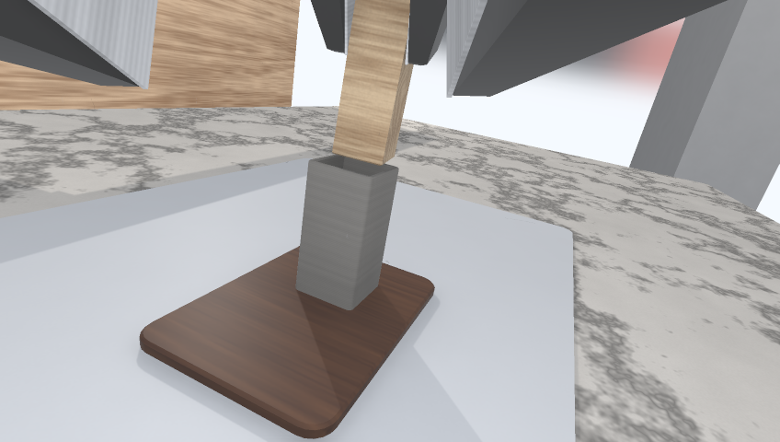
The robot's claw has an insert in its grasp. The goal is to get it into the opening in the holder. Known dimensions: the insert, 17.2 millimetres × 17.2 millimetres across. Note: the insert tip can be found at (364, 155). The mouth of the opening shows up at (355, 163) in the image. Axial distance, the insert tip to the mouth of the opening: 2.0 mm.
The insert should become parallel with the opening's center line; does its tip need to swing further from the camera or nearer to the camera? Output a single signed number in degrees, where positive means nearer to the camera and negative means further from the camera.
1
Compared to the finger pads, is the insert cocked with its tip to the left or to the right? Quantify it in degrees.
left, 3°
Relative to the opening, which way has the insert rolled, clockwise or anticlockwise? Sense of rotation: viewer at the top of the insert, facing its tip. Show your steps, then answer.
Across its tip, its midline runs from (342, 150) to (386, 161)
Matched to the opening, that would run from (344, 149) to (385, 162)
So it's rolled about 9° anticlockwise
Answer: anticlockwise
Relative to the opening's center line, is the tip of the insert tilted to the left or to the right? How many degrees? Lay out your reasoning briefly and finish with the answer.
Tip at (364, 155)
30 mm back along its center line: (381, 64)
If it were straight, that would be at (378, 63)
The difference has a component of 3.0 px to the right
At about 3.15 px/mm, that's 3.0 / 3.15 = 1.0 mm
Its top leans asin(1.0 / 30) = 2° that way, so its tip points to the left
Answer: left, 2°
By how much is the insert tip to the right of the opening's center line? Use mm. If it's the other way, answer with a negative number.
2.5
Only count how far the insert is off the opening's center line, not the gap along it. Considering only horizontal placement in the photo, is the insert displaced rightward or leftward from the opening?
It's displaced rightward.
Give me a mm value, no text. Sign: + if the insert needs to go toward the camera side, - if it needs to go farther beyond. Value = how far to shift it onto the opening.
5.3
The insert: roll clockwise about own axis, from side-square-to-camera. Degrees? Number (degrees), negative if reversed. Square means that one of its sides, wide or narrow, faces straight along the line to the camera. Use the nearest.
16
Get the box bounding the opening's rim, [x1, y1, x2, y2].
[314, 153, 394, 175]
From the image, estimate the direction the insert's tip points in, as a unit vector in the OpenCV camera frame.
[-0.20, 0.91, 0.35]
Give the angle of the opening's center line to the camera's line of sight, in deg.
77°
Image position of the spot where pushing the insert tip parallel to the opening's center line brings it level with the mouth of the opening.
(363, 161)
